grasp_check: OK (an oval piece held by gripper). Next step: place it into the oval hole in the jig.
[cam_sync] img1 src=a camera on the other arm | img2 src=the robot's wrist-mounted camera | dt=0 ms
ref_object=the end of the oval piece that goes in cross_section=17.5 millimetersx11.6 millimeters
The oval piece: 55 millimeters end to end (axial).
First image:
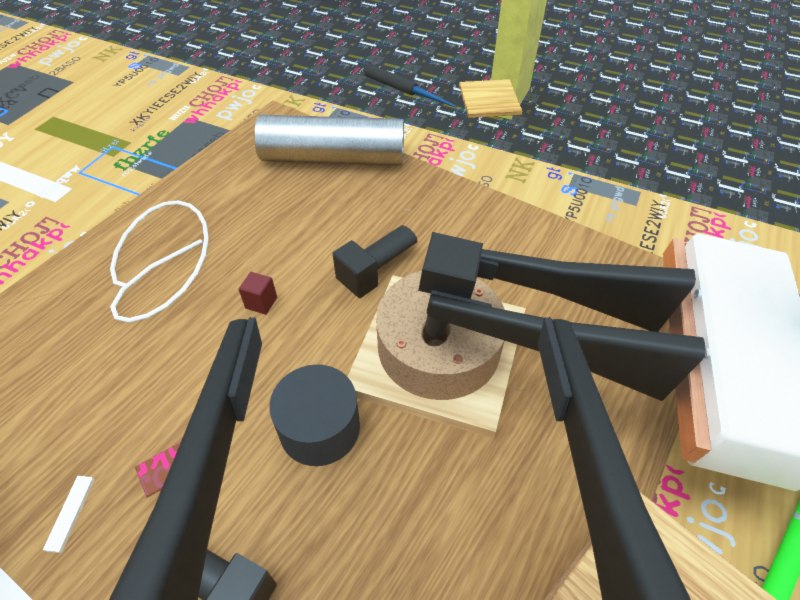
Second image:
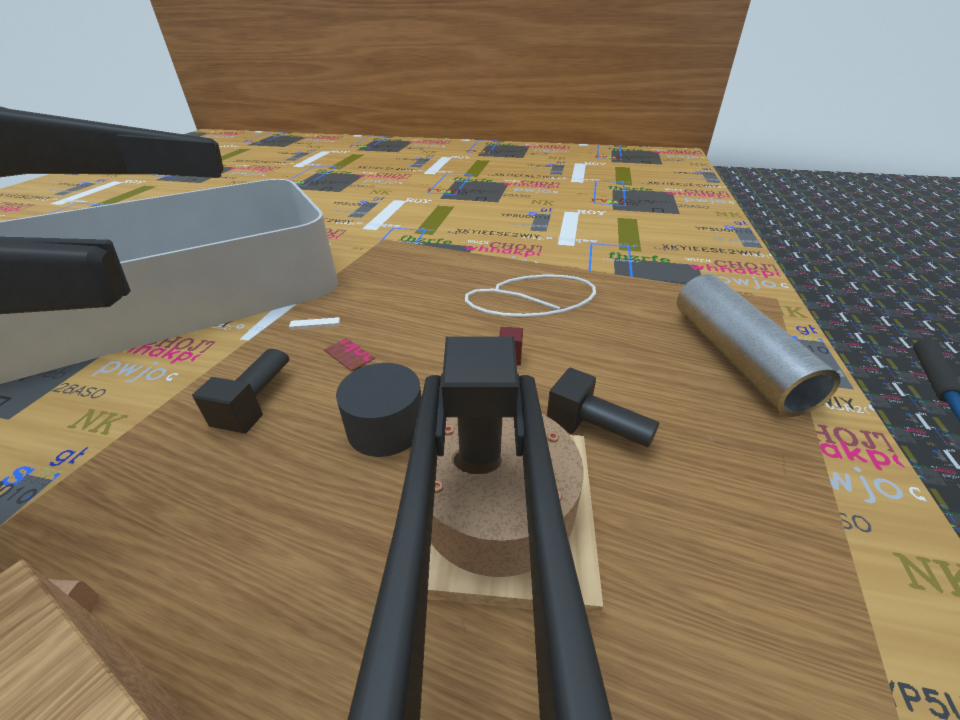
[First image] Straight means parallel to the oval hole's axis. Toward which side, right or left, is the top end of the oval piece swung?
right
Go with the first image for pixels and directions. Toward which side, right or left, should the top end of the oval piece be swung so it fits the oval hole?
left
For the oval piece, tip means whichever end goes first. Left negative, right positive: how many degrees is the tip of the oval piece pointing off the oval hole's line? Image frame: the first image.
-6°
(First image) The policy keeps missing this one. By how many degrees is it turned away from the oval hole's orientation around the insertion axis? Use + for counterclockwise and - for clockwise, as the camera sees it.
6°
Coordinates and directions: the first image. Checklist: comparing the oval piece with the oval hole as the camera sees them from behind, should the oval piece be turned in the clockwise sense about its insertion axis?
Yes
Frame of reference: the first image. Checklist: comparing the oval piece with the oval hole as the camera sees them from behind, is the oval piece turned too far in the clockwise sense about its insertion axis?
No
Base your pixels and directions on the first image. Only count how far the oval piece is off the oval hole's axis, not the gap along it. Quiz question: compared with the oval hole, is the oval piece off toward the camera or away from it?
Away from it
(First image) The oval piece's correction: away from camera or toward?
Toward the camera.
